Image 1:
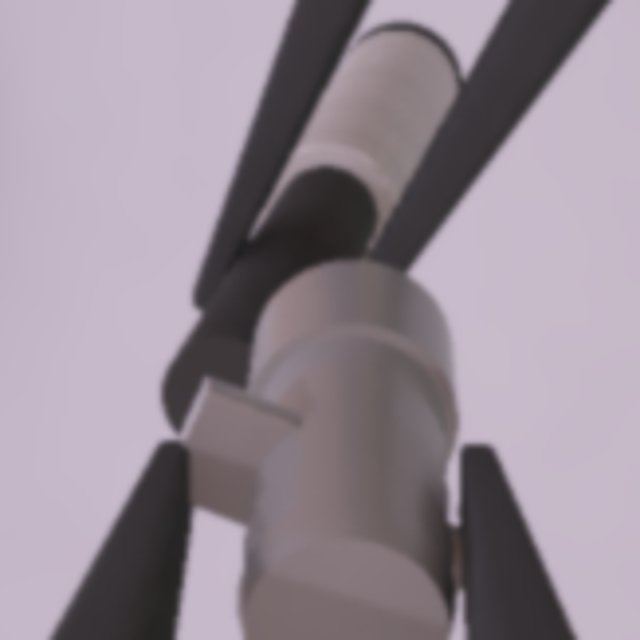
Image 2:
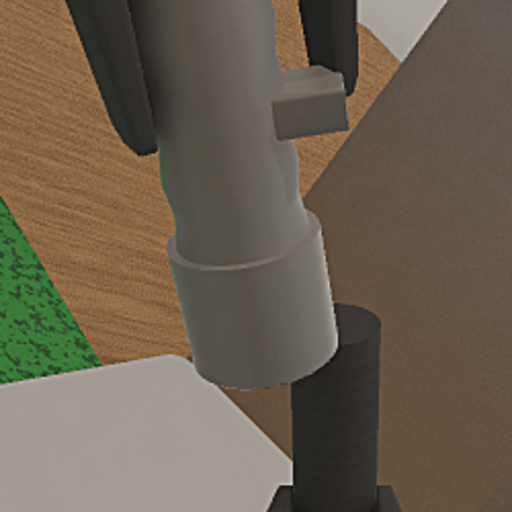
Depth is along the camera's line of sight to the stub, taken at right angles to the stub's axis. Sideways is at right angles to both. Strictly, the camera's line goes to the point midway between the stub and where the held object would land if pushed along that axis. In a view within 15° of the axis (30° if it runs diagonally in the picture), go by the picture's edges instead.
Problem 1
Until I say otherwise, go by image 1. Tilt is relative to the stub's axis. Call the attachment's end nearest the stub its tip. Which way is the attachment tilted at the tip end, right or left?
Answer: Left
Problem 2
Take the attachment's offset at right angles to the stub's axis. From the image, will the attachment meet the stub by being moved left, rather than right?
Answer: Yes
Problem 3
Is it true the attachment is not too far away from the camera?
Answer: Yes
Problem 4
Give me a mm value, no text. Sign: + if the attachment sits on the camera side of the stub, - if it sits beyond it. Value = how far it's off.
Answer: 9.6
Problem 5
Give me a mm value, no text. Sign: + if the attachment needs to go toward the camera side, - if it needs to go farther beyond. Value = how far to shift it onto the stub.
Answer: -9.6
